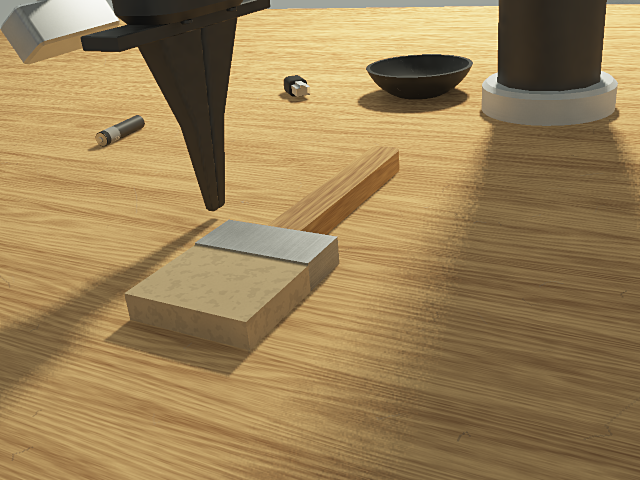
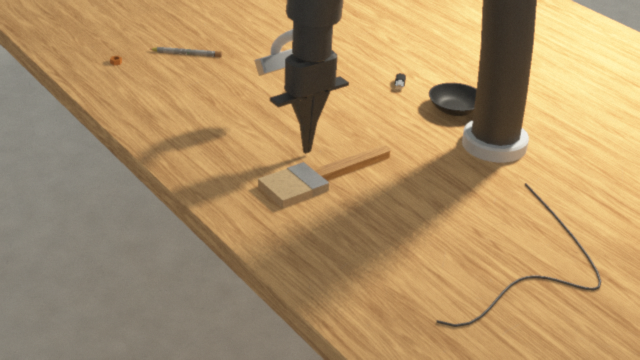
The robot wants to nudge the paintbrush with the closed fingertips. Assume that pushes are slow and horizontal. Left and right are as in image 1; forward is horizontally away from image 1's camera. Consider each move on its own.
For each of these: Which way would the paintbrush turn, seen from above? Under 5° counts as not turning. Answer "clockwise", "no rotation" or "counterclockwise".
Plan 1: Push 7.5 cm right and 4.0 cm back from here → clockwise
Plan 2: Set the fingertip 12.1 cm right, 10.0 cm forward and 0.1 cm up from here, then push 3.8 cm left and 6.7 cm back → no rotation
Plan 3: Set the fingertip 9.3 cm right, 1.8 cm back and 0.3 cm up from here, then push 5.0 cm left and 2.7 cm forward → counterclockwise
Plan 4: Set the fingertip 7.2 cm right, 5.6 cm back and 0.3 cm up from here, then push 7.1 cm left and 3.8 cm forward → counterclockwise
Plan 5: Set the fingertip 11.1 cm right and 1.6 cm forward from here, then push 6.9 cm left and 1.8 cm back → counterclockwise
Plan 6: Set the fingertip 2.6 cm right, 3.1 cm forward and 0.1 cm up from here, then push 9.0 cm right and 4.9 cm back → clockwise
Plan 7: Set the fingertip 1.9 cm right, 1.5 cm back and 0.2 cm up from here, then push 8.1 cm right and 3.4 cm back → clockwise
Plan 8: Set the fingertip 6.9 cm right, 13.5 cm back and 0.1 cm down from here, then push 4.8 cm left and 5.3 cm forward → clockwise
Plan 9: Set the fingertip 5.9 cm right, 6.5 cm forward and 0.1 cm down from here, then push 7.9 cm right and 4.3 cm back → clockwise
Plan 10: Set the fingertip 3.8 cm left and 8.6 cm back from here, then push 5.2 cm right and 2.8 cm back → counterclockwise
